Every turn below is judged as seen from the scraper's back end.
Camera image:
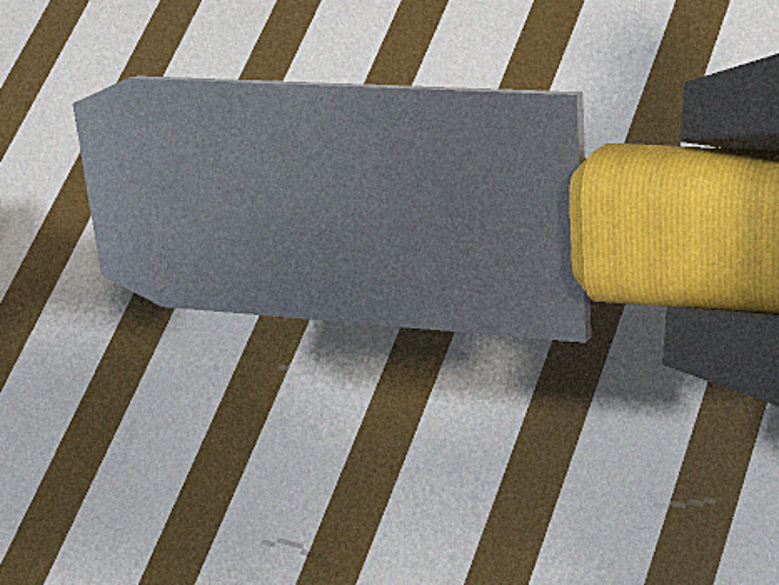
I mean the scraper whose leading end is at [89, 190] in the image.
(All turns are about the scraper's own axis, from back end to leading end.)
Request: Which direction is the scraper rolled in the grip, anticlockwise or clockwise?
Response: Anticlockwise

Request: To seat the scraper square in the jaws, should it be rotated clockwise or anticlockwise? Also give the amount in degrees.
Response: Clockwise, 17.5 deg

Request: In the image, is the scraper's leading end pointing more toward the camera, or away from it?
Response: Away
